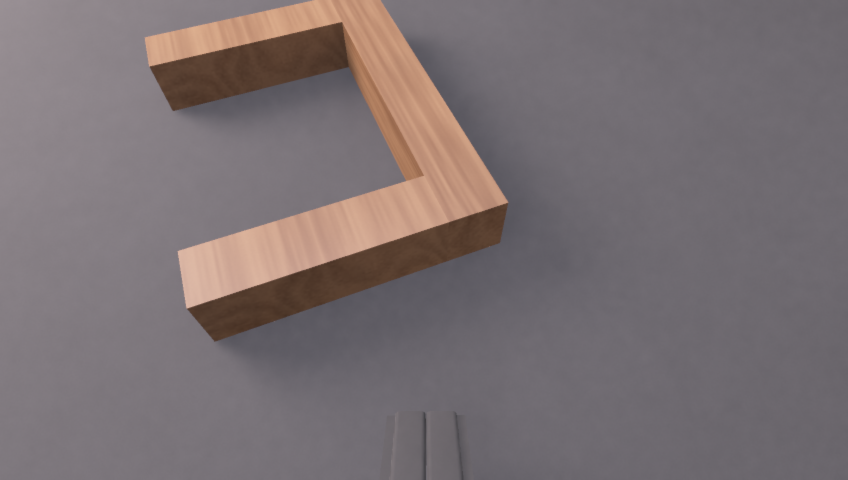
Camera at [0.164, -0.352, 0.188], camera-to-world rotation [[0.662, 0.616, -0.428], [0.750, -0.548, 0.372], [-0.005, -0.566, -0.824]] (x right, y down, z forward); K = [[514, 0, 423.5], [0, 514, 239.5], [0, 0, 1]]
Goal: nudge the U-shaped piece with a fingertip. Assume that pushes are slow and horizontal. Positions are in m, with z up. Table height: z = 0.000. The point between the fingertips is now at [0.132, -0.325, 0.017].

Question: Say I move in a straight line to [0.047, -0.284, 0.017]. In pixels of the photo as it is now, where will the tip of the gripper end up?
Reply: [364, 209]

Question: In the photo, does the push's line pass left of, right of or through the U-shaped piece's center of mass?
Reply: Through it

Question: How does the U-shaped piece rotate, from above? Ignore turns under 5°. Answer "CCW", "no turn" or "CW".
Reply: no turn
